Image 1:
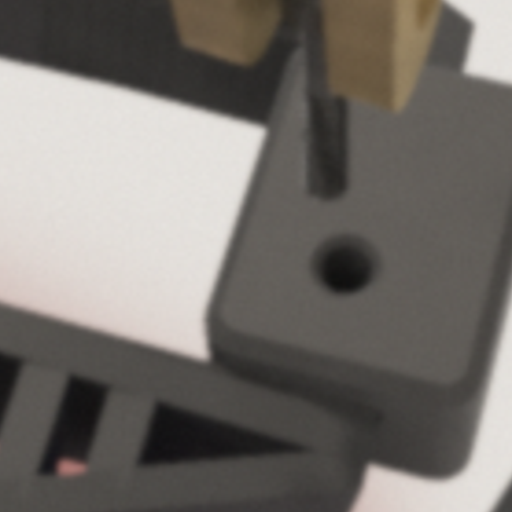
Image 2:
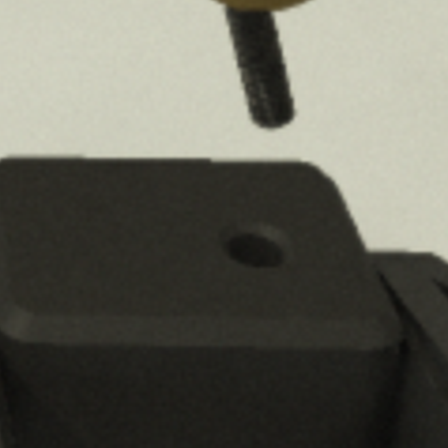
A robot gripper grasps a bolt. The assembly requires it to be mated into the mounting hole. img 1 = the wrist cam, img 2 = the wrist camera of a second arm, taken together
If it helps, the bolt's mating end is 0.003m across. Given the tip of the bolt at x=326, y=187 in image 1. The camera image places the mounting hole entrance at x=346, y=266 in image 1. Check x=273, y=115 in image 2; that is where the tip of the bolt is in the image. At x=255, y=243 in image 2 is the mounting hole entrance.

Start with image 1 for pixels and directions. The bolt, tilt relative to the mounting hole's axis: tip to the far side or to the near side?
near side
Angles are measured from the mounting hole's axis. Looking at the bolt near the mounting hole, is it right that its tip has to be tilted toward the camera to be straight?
No
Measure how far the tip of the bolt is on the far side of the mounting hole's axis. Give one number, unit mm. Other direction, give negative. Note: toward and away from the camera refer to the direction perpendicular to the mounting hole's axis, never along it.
1
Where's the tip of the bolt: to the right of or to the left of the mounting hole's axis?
left
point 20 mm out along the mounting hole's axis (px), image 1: x=346, y=131
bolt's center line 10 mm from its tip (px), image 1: x=324, y=77
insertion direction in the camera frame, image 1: [0.02, 0.55, 0.84]
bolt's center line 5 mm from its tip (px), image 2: x=259, y=55
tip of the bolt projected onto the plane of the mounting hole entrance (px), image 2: x=258, y=256
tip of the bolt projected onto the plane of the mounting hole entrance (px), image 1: x=327, y=259
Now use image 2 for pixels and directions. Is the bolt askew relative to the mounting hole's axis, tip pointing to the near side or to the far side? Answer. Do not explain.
far side
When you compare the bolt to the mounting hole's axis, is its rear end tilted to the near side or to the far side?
near side
